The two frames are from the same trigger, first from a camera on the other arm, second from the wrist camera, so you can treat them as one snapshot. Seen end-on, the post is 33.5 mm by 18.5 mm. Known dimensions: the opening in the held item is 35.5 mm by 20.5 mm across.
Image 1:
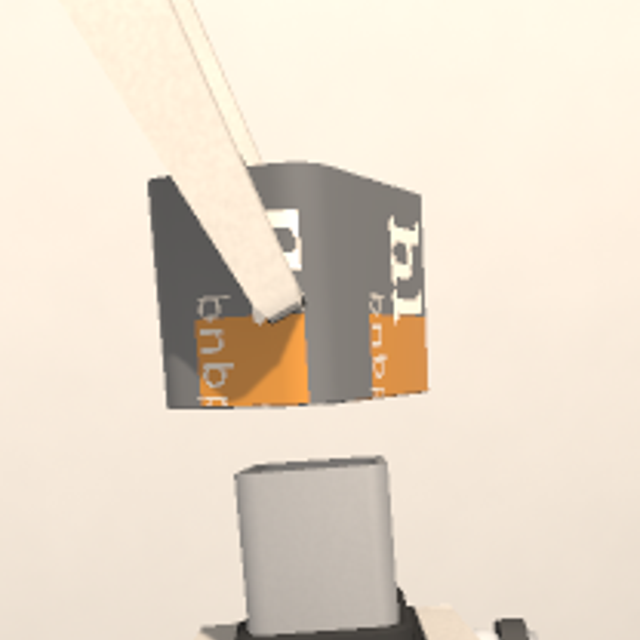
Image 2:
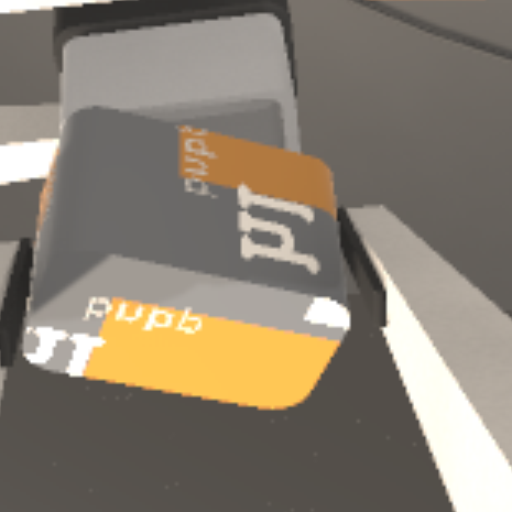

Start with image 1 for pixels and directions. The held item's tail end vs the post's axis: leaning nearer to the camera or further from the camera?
Nearer
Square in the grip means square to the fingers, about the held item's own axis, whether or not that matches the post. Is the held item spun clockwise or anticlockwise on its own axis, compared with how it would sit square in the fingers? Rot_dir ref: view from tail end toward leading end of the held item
Clockwise
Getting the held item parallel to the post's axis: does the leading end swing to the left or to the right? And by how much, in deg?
1° right
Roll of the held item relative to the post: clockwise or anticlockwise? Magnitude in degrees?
25° clockwise
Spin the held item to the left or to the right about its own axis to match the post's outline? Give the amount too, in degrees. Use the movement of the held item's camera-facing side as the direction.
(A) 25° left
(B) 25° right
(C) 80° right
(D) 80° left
B
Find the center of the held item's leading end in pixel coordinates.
[307, 400]
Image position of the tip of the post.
[315, 464]
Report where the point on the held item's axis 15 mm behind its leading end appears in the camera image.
[299, 281]
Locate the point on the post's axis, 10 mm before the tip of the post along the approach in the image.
[309, 387]
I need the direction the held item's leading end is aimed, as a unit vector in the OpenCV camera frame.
[0.04, 0.98, 0.21]
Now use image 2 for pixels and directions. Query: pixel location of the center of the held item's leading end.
[186, 190]
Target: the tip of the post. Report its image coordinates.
[184, 154]
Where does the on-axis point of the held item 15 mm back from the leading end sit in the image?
[186, 269]
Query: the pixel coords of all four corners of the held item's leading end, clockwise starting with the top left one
[71, 97], [343, 162], [285, 271], [34, 218]
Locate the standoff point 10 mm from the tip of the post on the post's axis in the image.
[187, 200]
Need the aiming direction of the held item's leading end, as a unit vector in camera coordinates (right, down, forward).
[-0.05, -0.70, 0.71]
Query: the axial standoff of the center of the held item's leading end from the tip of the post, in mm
8
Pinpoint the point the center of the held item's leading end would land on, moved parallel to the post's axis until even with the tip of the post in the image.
[184, 151]
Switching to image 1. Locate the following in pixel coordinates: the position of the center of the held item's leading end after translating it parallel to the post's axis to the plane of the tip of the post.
[312, 464]
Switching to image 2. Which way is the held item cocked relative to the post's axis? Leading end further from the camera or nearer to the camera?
Nearer
